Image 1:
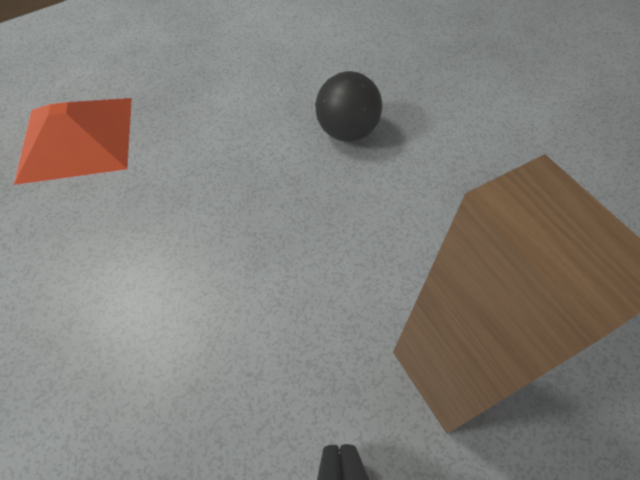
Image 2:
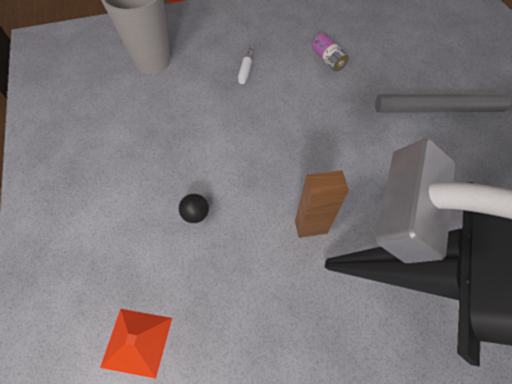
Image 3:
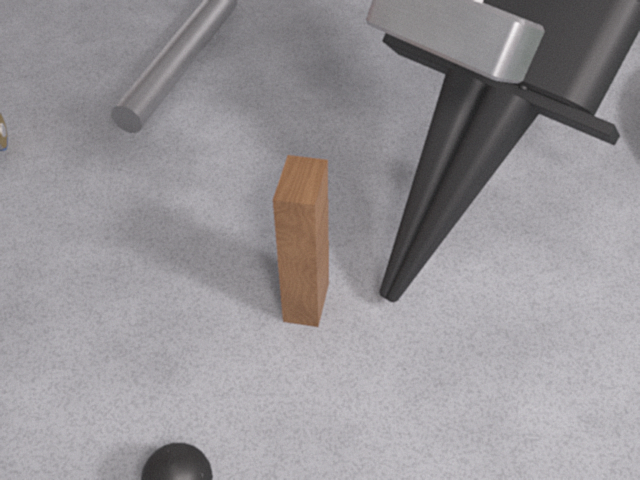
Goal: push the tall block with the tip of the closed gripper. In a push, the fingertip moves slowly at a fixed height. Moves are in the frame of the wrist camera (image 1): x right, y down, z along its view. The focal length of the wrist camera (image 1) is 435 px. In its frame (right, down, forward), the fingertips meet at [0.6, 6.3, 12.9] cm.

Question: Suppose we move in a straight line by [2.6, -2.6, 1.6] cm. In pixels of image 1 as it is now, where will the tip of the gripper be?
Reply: [415, 350]

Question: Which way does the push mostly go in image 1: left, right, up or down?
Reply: up

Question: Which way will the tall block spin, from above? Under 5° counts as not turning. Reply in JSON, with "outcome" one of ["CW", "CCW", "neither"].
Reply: {"outcome": "CW"}
